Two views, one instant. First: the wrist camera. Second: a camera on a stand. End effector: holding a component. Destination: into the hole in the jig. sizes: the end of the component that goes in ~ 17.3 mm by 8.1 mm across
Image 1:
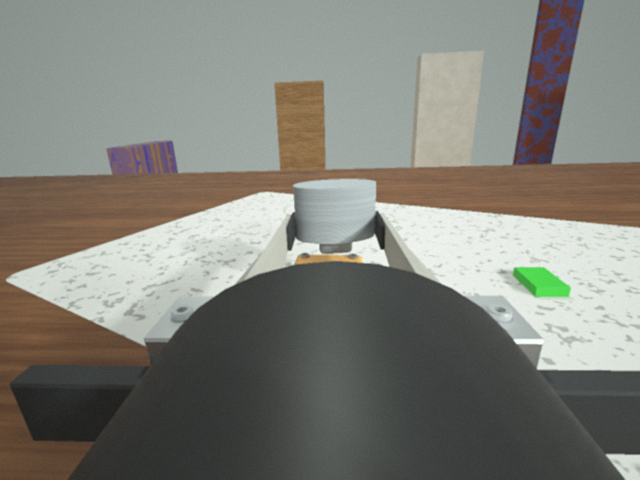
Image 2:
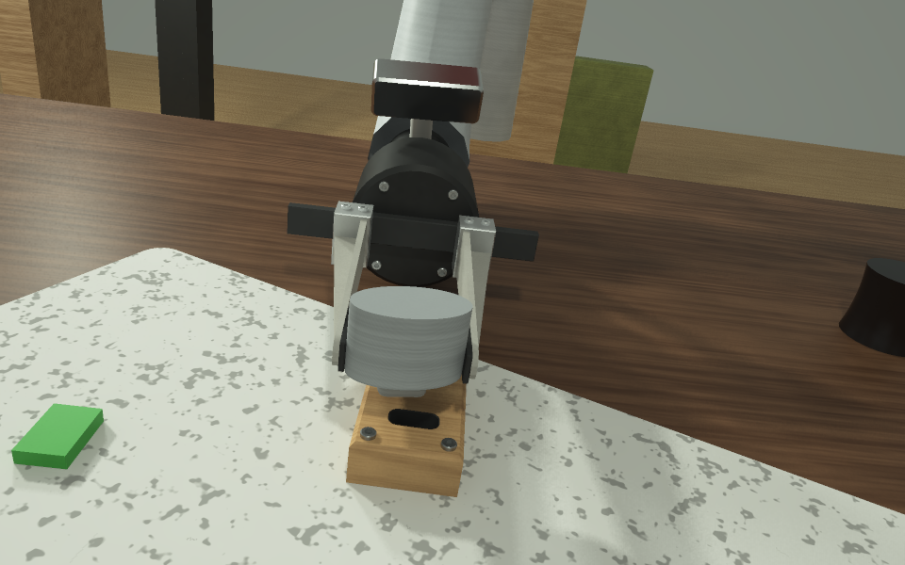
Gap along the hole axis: 10 mm

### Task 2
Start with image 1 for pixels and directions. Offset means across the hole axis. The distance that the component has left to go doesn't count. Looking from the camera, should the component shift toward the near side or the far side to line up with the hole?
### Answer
Far side

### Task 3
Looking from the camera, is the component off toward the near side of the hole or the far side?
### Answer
Near side
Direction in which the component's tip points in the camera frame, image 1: [0.03, 0.94, 0.34]
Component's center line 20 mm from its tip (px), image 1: [335, 214]
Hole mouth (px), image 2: [414, 418]
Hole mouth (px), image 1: [325, 266]
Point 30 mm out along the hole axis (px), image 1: [324, 213]

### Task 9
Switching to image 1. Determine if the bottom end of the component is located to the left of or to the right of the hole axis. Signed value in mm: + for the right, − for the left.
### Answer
6

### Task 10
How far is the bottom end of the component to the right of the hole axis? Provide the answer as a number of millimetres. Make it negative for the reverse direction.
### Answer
6
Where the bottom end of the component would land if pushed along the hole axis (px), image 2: [398, 413]

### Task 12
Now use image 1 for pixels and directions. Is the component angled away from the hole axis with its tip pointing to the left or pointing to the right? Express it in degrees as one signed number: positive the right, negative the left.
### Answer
0
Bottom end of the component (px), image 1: [335, 250]
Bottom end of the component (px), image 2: [401, 390]

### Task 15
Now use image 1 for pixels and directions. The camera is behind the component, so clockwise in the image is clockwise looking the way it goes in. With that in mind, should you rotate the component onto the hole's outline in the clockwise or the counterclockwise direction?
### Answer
Rotate it in the clockwise direction.

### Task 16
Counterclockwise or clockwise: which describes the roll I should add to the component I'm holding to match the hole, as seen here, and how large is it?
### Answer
Clockwise, 11°.

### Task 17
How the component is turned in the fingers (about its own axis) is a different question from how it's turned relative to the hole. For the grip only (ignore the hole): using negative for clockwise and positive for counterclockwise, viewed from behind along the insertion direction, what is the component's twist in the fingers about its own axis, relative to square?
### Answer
8°

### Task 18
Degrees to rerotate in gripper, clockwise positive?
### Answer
+8°
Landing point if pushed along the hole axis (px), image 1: [335, 267]
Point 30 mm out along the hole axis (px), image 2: [423, 348]
